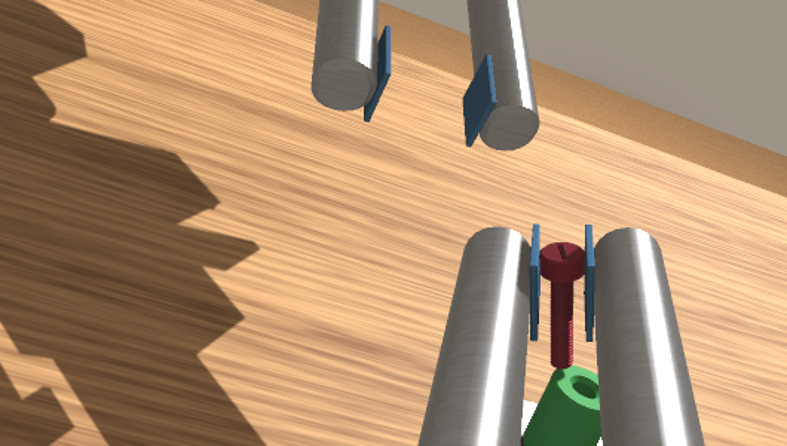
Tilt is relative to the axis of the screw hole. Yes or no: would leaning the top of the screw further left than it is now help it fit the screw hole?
no

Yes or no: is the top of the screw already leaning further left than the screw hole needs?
yes

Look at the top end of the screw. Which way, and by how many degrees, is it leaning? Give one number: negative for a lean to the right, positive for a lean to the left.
+21.1°

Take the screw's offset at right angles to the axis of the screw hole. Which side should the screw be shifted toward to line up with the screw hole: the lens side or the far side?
the lens side

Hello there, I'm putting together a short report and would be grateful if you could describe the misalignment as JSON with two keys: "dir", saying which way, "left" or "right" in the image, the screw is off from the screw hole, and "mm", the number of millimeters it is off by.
{"dir": "left", "mm": 5.5}

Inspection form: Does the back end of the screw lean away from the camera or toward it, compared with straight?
The back end leans 8.8° toward the camera.

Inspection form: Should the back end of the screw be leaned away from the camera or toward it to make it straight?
The back end should be leaned 8.8° away from the camera.
